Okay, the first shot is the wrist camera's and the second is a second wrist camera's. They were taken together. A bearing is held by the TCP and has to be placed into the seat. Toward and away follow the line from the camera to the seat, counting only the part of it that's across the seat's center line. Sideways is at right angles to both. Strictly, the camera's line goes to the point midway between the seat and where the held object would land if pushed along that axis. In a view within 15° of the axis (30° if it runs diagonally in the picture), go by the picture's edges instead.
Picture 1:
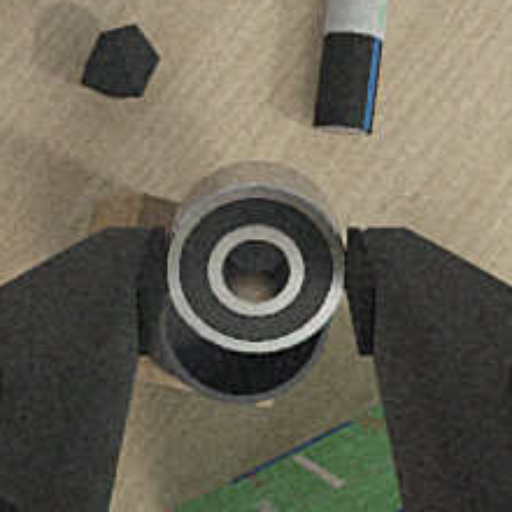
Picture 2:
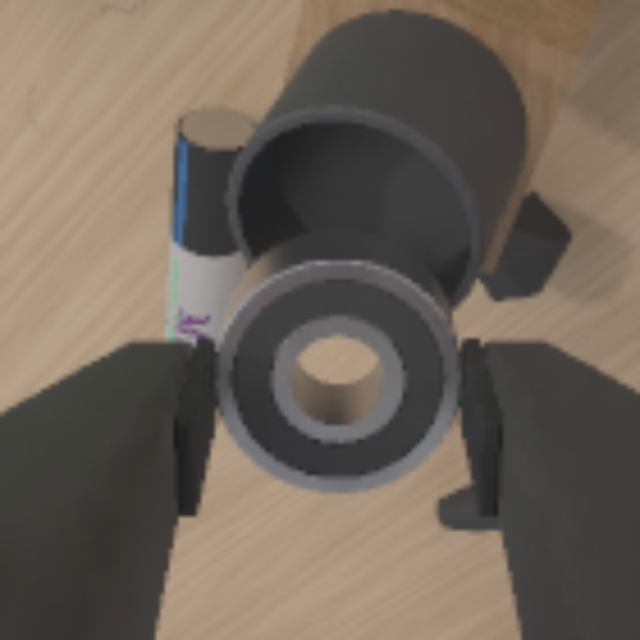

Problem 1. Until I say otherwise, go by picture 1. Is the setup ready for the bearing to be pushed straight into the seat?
Not yet. Swing the bearing's rear end 21.7° up in the image and 13.8° away from the camera, pivoting on its leading end. Move the bearing 11 mm down in the image and 2 mm away from the camera. Then push it straight in.
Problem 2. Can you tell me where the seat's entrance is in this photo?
(246, 313)
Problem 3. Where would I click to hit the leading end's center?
(255, 242)
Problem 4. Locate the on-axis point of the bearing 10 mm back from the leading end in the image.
(255, 266)
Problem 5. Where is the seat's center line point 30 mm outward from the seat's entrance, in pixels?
(311, 330)
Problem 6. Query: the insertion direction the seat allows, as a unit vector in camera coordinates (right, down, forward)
[-0.29, -0.05, 0.95]
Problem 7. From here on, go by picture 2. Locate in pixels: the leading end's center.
(338, 342)
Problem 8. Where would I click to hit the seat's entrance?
(352, 229)
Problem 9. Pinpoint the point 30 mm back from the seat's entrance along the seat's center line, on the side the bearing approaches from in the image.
(259, 402)
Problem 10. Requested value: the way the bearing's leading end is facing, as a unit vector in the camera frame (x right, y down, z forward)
[0.00, -0.37, 0.93]
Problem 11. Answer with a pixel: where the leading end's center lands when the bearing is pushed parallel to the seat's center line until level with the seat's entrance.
(353, 312)
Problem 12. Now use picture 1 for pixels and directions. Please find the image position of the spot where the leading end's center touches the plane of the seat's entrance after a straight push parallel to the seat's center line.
(245, 242)
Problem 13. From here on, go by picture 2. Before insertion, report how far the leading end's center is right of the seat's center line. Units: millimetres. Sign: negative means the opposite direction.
4
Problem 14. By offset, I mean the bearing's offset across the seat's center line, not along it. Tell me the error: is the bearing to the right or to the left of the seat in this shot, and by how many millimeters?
To the right, 4 millimeters
